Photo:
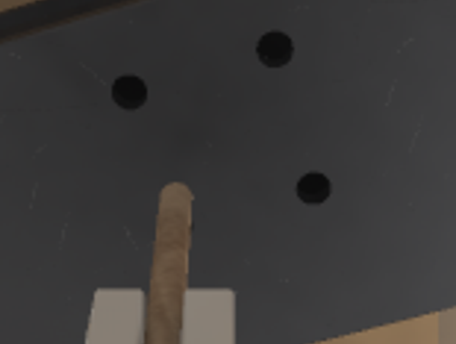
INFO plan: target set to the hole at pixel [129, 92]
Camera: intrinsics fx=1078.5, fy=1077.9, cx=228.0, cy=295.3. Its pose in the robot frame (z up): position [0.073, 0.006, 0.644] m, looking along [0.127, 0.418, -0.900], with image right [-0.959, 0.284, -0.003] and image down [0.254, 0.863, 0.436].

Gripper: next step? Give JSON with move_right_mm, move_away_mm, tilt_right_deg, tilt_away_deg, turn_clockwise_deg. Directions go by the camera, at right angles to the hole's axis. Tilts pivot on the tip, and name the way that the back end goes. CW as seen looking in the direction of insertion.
{"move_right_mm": -8.9, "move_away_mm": -9.8, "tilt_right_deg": -2, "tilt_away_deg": -7, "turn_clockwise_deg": 0}
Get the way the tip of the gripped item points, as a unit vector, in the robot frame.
[-0.03, -0.12, -0.99]
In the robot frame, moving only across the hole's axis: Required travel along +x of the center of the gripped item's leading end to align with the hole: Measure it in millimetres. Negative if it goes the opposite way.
2.9
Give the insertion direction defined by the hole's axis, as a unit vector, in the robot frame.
[0.00, 0.00, -1.00]
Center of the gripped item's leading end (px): (176, 197)
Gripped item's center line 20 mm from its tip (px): (169, 277)
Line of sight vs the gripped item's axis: 28°
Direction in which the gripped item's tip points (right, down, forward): [0.00, -0.54, 0.84]
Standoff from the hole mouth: 8.9 mm
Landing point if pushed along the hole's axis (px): (179, 174)
